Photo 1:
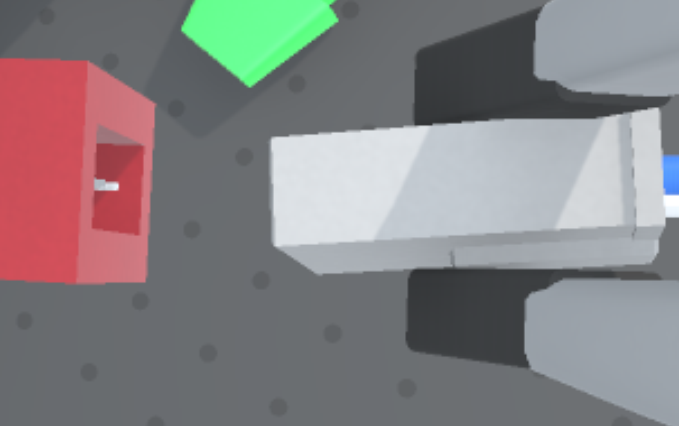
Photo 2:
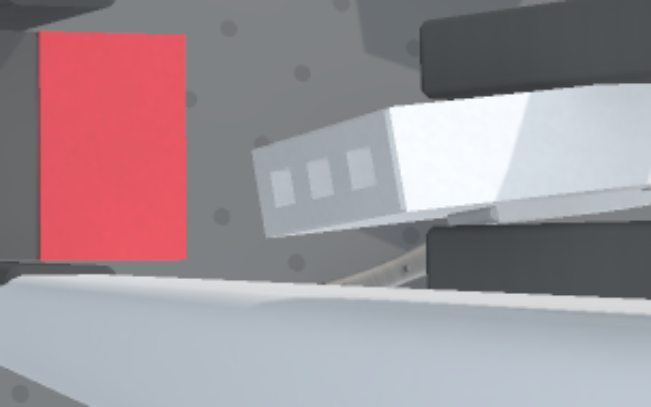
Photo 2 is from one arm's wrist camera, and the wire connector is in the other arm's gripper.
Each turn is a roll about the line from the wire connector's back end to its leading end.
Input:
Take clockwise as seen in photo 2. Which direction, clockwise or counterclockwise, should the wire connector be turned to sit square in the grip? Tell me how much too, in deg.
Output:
Clockwise, 5°

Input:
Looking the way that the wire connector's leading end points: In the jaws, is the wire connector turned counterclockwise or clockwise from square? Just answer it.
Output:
Clockwise

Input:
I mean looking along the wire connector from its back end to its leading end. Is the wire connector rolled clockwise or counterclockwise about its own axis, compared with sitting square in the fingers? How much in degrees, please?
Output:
Clockwise, 5°
